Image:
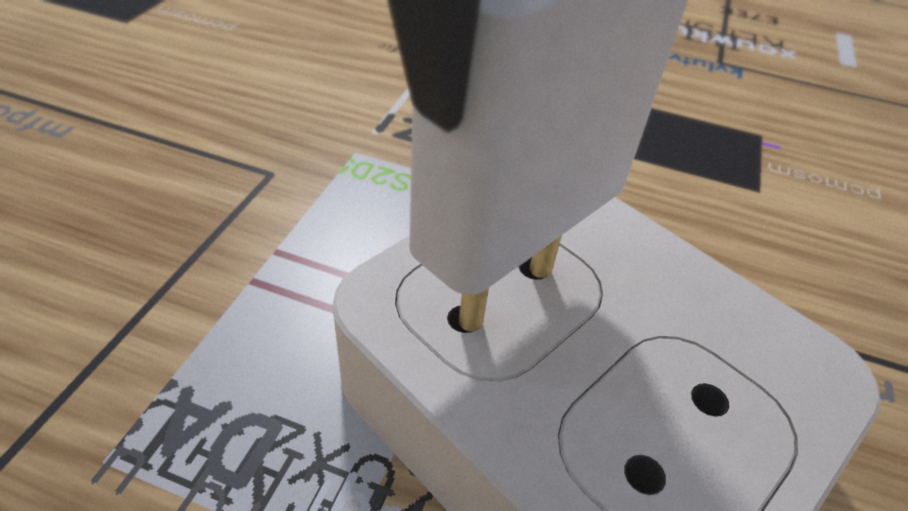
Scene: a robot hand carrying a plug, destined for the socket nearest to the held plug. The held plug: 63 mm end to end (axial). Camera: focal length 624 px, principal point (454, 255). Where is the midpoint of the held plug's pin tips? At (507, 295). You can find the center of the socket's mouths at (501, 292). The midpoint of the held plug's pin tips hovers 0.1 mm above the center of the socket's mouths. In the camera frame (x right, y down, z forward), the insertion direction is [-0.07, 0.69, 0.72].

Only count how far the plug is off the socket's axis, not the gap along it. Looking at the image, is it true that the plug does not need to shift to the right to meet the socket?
Yes
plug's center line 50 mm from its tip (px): (558, 41)
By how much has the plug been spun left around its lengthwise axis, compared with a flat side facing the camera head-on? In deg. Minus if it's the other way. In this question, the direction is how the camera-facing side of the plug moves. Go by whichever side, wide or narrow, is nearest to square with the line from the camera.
34
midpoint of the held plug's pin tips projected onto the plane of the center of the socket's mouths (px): (506, 296)
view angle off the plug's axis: 41°
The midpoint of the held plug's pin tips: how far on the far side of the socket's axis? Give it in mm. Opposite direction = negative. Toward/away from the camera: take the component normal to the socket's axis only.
-1
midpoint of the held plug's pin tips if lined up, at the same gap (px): (501, 291)
